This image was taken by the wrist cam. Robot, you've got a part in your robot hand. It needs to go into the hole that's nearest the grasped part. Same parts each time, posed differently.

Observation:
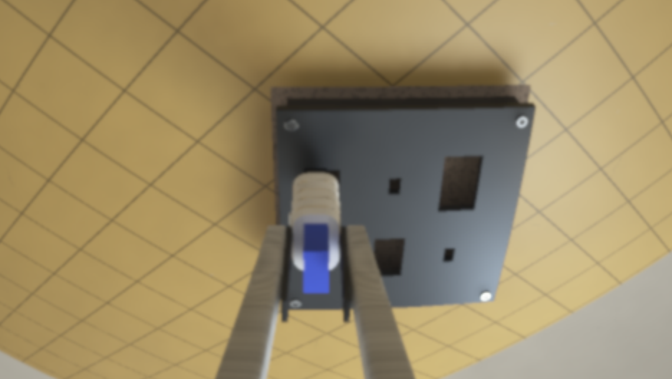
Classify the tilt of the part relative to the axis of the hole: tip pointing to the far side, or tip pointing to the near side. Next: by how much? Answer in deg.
near side, 1 degree
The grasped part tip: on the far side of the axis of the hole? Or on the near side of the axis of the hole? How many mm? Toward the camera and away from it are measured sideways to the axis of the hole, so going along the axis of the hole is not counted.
near side, 4.5 mm

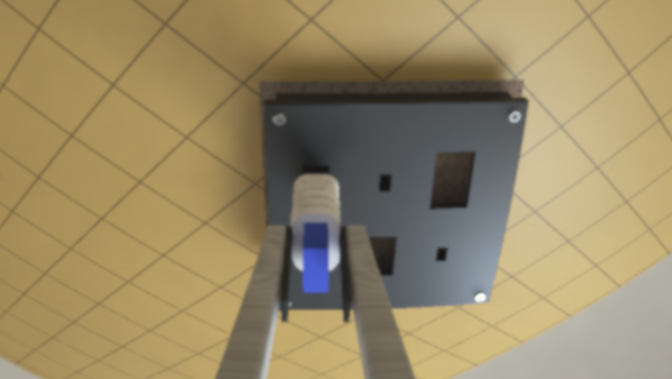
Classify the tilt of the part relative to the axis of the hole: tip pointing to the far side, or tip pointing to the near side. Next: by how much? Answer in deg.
0 degrees
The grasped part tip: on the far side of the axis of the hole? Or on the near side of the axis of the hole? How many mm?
0.0 mm

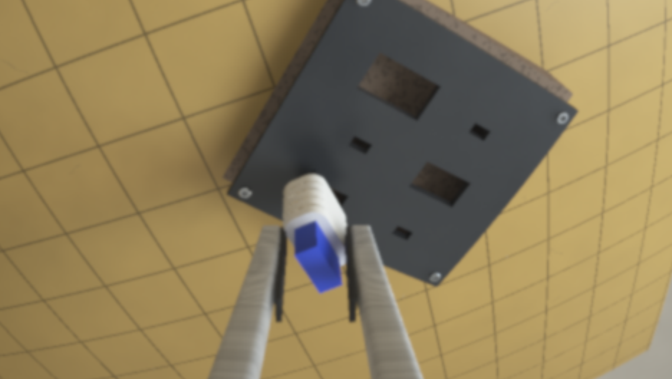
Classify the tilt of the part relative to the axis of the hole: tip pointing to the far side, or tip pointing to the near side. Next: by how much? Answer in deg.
far side, 1 degree
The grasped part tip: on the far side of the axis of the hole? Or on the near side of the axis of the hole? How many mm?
near side, 5.9 mm
